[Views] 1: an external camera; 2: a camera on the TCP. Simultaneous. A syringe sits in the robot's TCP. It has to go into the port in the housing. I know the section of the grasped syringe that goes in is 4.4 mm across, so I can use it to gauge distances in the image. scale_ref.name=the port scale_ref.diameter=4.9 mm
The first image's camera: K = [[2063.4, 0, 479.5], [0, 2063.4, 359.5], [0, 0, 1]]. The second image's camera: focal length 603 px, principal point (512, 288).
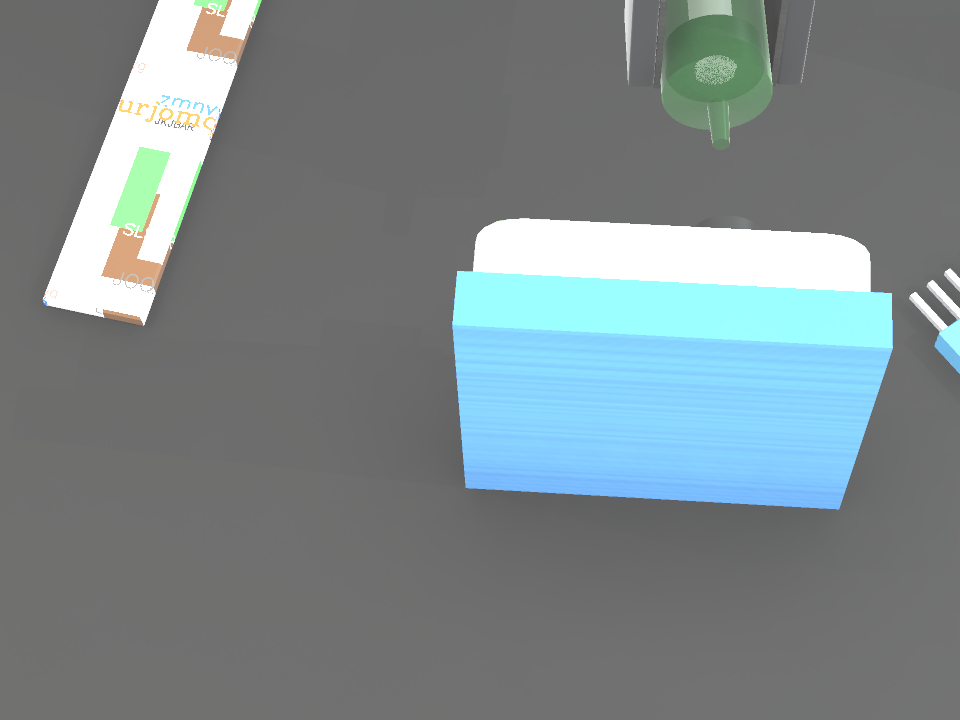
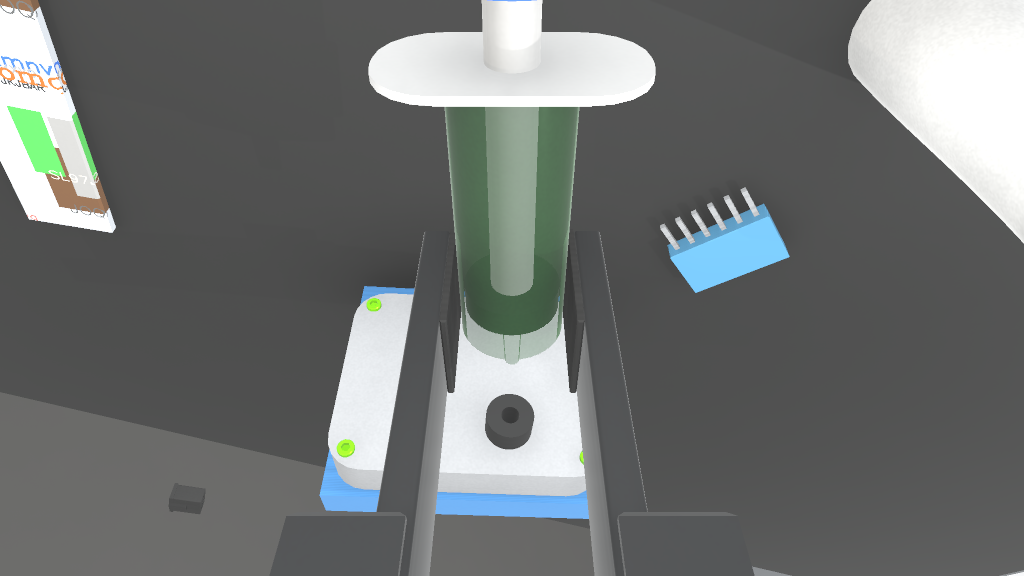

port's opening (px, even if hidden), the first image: (726, 232)
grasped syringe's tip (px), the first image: (721, 144)
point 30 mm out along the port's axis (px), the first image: (729, 104)
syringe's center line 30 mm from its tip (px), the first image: (711, 33)
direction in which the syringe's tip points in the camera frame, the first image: [0.00, 0.84, -0.55]
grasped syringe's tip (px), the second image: (512, 358)
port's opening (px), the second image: (510, 415)
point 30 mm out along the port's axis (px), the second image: (519, 352)
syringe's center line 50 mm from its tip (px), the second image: (512, 185)
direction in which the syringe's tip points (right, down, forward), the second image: [0.00, 0.73, 0.68]
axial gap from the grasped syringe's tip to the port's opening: 22.4 mm
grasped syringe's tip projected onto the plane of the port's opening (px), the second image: (505, 404)
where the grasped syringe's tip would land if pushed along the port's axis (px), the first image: (718, 240)

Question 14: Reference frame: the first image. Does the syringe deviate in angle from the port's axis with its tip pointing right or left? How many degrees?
right, 5°

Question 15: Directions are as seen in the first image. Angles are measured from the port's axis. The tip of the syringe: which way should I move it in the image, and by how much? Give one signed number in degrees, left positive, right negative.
5°

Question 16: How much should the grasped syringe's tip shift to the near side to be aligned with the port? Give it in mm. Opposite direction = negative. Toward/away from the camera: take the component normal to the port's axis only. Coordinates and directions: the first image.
+3.0

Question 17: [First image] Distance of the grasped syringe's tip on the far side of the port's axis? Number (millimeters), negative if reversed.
+3.0

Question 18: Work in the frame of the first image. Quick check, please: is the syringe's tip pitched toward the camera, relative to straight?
Yes

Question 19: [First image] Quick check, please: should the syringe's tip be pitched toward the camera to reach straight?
No

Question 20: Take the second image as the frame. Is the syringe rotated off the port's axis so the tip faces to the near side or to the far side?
near side

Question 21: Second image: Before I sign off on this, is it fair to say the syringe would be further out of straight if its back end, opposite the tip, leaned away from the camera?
Yes
